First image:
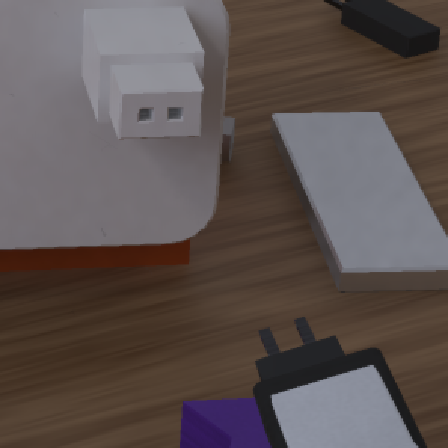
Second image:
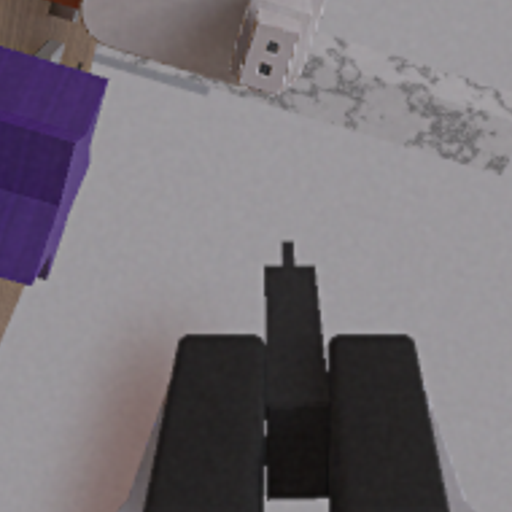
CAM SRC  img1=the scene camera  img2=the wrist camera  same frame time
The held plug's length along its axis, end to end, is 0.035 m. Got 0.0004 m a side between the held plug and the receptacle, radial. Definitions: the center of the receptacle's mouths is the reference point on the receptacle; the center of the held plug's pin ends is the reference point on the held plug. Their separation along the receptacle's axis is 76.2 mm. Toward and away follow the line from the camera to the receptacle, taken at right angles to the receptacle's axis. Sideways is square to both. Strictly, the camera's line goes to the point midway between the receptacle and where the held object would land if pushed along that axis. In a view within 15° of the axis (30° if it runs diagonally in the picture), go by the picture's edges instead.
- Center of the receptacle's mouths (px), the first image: (160, 114)
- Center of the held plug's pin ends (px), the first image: (282, 328)
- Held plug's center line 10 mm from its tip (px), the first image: (300, 366)
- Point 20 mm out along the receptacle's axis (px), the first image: (182, 170)
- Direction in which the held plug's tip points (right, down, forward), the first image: [-0.06, -0.38, 0.92]
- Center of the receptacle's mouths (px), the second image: (268, 59)
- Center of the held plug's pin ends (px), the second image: (287, 264)
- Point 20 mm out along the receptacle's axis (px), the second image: (265, 90)
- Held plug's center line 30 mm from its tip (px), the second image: (296, 417)
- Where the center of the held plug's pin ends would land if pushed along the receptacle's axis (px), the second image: (291, 81)
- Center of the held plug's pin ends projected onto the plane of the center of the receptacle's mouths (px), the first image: (180, 83)
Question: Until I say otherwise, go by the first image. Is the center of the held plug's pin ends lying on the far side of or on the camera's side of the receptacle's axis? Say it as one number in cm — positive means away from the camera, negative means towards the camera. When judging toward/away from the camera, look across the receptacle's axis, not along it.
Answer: -0.43
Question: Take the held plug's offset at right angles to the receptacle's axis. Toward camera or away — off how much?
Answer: 4.3 mm toward the camera.
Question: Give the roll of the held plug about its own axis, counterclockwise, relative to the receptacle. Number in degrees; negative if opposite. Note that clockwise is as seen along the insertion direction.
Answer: +17.9
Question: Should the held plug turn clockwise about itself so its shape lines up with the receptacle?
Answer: Yes
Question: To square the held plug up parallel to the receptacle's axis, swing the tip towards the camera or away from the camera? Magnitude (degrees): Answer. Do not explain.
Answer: Towards, 2.2°
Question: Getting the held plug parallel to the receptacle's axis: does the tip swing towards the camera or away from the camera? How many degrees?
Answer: Towards, 2.2°
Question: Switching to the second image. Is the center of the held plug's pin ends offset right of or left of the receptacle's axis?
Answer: Right
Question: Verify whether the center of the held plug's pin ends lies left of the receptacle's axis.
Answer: No
